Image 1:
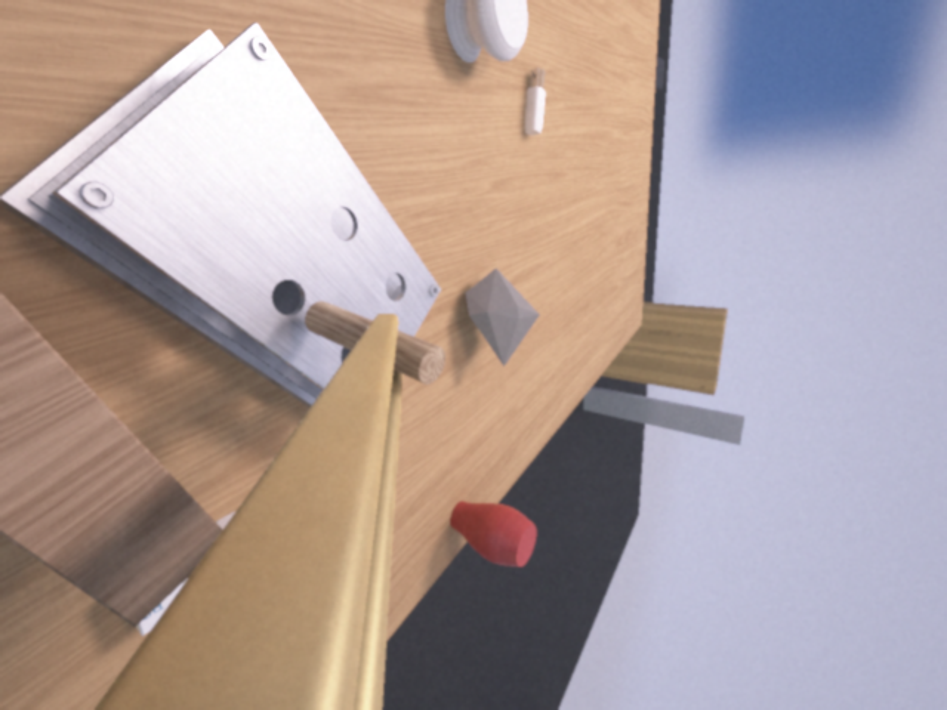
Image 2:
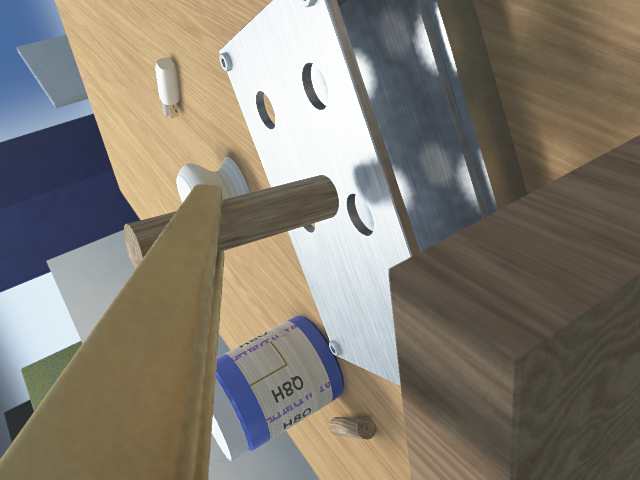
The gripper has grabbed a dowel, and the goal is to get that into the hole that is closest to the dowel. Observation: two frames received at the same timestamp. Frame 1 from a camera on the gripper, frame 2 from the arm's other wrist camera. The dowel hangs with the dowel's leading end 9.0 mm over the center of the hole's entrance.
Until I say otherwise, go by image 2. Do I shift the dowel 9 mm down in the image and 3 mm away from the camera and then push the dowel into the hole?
Not yet. Swing the dowel's rear end 7 deg down in the image and 8 deg away from the camera, pivoting on its leading end. Then make that move, and guide it straight in.
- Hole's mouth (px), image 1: (289, 297)
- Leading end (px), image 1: (319, 317)
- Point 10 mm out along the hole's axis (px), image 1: (305, 299)
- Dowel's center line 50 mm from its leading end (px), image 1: (419, 359)
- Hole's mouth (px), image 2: (359, 214)
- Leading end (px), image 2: (325, 196)
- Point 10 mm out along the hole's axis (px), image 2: (332, 228)
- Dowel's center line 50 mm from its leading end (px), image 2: (156, 243)
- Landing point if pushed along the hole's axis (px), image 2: (351, 185)
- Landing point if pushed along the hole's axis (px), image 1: (305, 315)

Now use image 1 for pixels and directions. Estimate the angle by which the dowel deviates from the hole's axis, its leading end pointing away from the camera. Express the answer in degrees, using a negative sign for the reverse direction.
-3

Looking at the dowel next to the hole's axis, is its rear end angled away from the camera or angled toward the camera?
Away
